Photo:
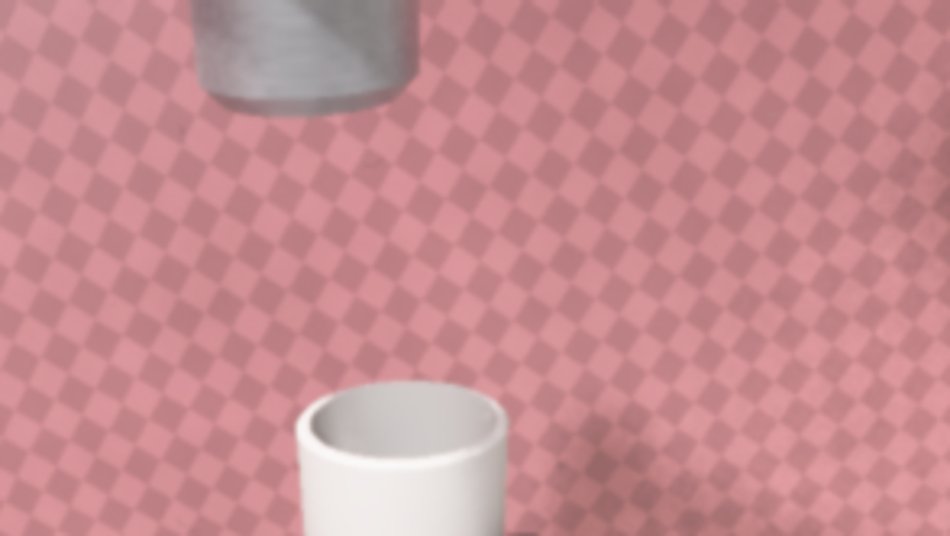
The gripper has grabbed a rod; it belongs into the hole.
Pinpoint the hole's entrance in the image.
[402, 419]

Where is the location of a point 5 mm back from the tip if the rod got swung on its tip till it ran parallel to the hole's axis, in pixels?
[306, 40]

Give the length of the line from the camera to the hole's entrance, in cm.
15.9 cm

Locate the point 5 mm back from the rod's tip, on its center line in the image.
[306, 40]

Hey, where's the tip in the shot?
[310, 97]

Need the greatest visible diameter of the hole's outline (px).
189 px

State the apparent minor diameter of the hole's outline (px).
76 px

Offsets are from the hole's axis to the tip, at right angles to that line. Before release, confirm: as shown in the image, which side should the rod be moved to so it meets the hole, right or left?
Right

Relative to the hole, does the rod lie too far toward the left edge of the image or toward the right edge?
It lies too far toward the left edge.

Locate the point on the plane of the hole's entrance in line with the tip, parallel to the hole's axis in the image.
[328, 432]
